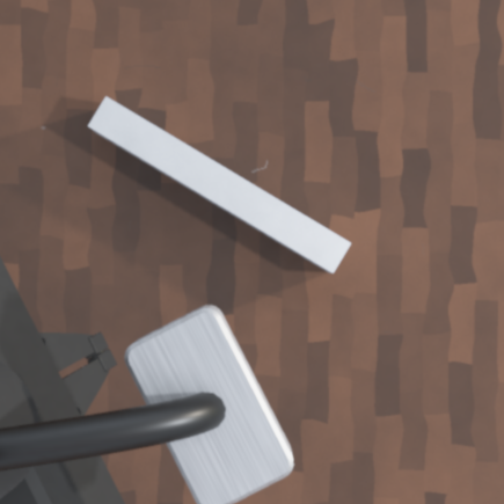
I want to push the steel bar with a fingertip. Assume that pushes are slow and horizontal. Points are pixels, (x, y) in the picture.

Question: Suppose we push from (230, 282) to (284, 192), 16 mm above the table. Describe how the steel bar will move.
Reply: It slides, and turns counterclockwise by about 20° (seen from above).
